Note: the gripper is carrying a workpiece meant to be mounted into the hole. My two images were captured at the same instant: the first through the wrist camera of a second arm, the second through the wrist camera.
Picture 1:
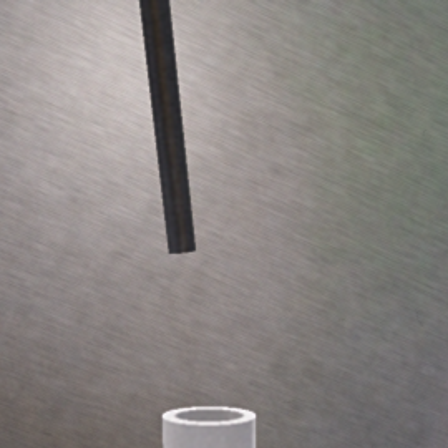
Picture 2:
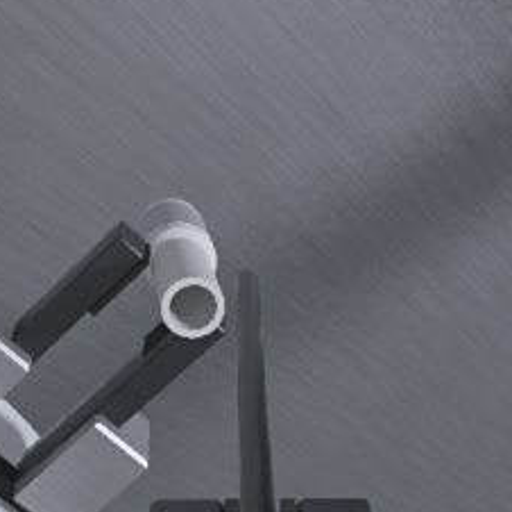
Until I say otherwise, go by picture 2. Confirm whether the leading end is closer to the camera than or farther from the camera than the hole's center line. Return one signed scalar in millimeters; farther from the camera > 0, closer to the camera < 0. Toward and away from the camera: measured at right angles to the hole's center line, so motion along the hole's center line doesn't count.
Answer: -10.2
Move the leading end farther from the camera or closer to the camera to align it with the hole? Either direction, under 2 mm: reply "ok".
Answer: Farther
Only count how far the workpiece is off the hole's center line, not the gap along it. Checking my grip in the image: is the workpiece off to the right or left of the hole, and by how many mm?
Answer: Right, 12.7 mm
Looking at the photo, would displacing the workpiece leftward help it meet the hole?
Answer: Yes
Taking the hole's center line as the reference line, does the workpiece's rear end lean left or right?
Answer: Left
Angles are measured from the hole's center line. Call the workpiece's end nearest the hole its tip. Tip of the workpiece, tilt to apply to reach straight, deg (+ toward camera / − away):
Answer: 3°
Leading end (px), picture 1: [182, 252]
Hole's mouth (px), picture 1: [209, 415]
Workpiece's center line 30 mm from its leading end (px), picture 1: [159, 48]
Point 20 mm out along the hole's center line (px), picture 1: [208, 281]
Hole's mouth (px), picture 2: [193, 307]
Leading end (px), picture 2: [247, 280]
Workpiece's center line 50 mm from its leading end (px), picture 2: [251, 376]
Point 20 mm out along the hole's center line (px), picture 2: [203, 340]
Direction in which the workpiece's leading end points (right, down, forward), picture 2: [-0.01, -0.36, 0.93]
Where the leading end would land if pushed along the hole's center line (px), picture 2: [230, 246]
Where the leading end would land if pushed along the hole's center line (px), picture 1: [184, 398]
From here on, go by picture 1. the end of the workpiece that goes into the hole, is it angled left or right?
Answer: right
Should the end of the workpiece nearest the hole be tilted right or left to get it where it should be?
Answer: left
